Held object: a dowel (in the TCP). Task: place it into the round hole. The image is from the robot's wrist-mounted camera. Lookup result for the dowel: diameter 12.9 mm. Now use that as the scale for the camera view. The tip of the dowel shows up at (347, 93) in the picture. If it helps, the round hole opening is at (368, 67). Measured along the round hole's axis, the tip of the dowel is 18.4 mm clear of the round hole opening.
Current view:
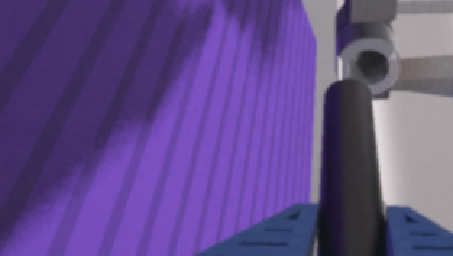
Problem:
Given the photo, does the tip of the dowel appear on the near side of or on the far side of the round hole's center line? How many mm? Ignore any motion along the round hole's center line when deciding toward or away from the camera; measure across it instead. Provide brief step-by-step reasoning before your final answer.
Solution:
Leading end at (347, 93), round hole at (368, 67)
Gap along the axis ≈ 18.4 mm
Pushed straight in, it lands at (346, 56)
Its miss has a component of 13.4 px to the near side
Scale that way ≈ 2.77 px/mm
Offset = 13.4 / 2.77 = 4.8 mm
Answer: 4.8 mm to the near side
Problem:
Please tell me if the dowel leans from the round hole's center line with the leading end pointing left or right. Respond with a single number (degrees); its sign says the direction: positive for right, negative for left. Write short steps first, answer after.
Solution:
Leading end at (347, 93)
30 mm back along its center line: (350, 189)
If it were straight, that would be at (351, 182)
The difference has a component of 2.0 px left
At about 4.9 px/mm, that's 2.0 / 4.9 = 0.4 mm
Its rear end leans asin(0.4 / 30) = 1° that way, so its leading end points right
Answer: 1
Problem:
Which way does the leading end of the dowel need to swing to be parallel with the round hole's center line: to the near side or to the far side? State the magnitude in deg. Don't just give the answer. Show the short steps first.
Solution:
If it were straight, the dowel would be seen about 36° from end-on
It's seen about 40° from end-on
Its rear end leans 40 - 36 = 4° to the far side, so its leading end points to the near side
Answer: 4° to the far side
